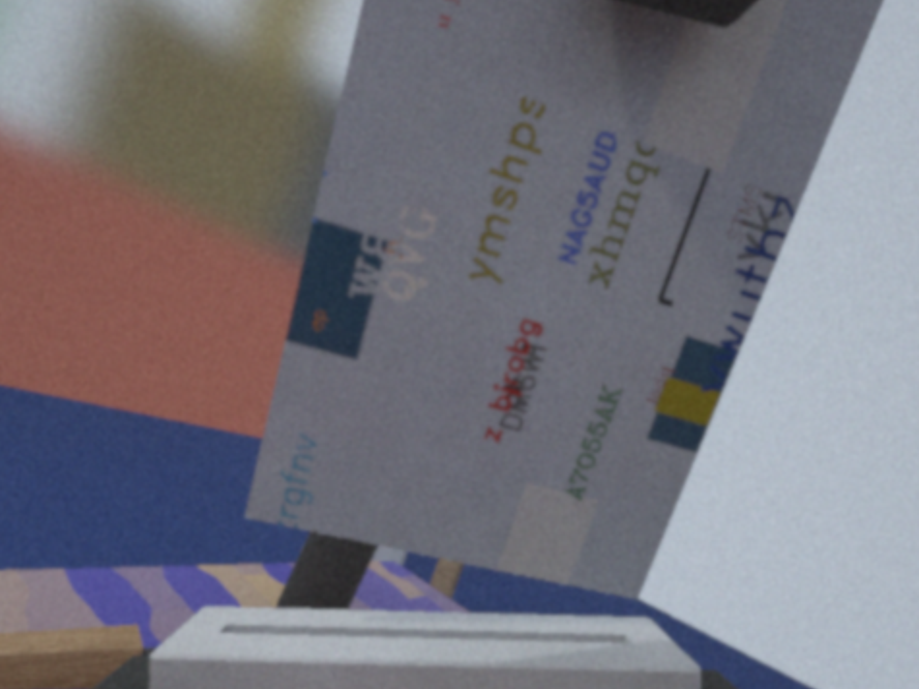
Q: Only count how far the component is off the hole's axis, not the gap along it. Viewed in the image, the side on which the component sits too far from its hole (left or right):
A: Right

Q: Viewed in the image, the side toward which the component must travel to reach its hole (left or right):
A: Left

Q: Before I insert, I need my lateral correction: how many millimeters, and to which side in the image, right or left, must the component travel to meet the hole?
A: 4 mm, left

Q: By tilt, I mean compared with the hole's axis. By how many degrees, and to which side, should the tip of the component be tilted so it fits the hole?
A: 15° to the right

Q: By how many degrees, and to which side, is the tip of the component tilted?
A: 15° to the left

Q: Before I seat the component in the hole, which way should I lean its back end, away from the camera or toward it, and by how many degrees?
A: Away from the camera, by 10 degrees.

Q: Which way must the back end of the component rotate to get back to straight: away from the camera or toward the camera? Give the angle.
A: Away from the camera, 10°

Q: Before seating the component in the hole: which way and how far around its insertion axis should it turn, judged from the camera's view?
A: clockwise 8°

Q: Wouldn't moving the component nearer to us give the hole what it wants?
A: No

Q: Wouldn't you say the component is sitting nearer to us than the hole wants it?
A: Yes
